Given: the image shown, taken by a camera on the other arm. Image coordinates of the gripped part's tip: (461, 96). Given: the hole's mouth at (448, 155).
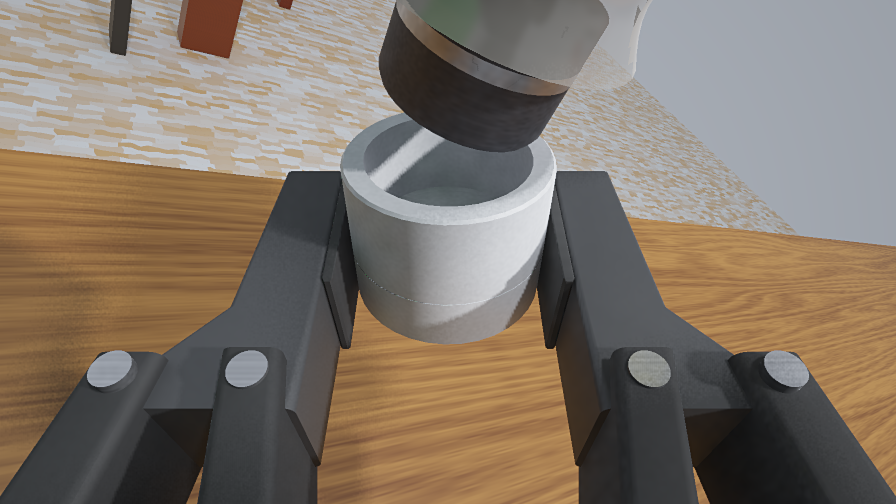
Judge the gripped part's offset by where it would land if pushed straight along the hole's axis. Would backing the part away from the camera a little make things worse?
Yes
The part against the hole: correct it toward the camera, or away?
toward the camera
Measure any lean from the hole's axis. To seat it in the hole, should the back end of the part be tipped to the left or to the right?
left
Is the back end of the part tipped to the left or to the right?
right
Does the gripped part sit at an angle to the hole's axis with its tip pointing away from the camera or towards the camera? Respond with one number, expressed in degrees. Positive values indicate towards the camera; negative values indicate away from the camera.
-5
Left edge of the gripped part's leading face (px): (380, 67)
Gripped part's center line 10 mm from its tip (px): (492, 28)
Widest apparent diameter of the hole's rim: 170 px
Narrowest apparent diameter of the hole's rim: 90 px
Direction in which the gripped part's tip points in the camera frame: [-0.36, 0.63, 0.68]
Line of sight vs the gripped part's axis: 62 degrees
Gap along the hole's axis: 9 mm
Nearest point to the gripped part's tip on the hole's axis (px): (448, 100)
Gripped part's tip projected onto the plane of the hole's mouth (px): (460, 151)
